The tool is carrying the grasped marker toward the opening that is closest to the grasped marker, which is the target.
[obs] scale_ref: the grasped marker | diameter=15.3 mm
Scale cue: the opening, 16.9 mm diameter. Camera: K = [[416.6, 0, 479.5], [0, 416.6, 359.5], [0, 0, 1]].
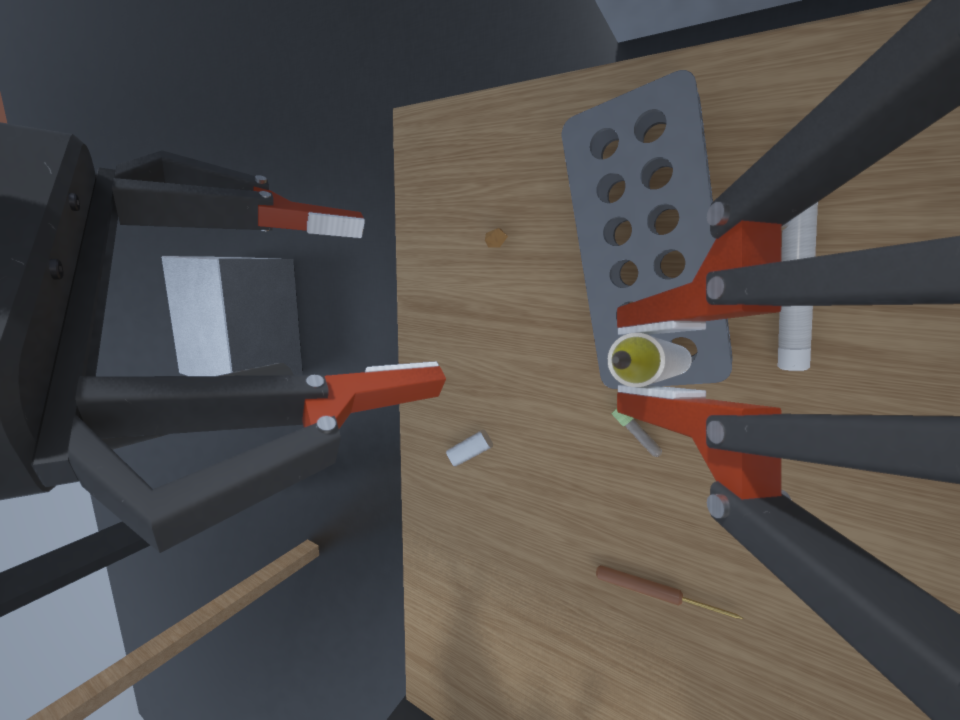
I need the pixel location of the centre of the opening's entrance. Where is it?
(681, 351)
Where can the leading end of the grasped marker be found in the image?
(674, 360)
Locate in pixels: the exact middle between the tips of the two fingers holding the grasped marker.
(631, 359)
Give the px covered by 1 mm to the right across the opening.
1.9
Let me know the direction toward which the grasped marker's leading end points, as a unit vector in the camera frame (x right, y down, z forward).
[0.51, 0.00, 0.86]
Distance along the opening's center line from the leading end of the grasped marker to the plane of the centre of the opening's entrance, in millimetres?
Can't tell exactly when looking along the axis: roughly 33 to 61 mm. A side view would help.
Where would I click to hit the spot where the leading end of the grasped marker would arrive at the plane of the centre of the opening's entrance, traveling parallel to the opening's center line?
(682, 347)
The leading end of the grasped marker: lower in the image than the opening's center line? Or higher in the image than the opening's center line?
higher
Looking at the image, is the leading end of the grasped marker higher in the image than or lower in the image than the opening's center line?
higher
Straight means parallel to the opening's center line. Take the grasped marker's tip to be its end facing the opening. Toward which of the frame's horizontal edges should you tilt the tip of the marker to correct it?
Toward the top edge
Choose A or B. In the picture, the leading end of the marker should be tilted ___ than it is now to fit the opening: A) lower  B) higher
B
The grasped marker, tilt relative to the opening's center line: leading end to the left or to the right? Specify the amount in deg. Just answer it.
0°
